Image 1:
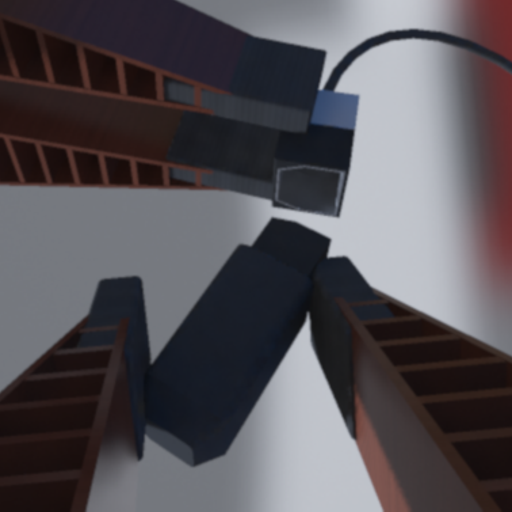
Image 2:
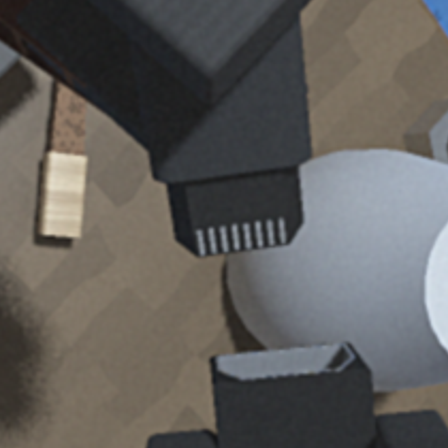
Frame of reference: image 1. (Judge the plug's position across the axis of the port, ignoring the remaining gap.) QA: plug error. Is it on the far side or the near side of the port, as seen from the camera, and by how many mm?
Near side, 4.8 mm
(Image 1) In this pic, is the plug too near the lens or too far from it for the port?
Too near
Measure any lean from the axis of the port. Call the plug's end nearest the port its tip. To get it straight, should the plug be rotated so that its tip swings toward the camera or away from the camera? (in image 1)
Toward the camera
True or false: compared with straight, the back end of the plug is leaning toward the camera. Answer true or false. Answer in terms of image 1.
true
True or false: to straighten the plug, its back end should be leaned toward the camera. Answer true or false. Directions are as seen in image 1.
false
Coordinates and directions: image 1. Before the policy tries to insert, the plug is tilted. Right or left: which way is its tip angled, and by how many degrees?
Right, 20 degrees
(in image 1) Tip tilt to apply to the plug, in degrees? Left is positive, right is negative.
+20°
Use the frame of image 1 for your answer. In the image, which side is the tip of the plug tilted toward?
Right
